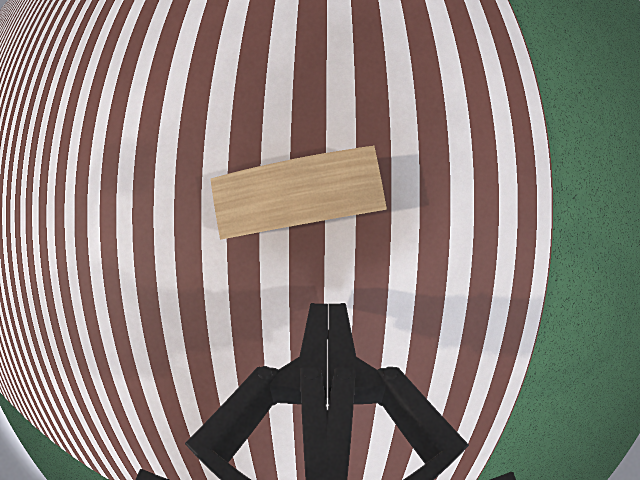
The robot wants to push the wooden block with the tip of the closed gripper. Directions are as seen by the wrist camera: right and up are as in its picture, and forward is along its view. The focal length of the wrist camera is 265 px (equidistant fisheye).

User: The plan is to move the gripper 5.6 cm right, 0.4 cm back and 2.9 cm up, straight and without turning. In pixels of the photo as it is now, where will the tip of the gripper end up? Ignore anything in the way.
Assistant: [445, 250]

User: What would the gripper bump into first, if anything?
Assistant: Nothing

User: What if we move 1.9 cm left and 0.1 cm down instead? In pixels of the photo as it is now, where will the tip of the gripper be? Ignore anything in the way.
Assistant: [286, 313]

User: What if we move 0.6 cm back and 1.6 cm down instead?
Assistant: [328, 349]

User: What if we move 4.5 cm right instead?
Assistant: [420, 309]

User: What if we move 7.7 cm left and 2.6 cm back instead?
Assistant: [148, 318]
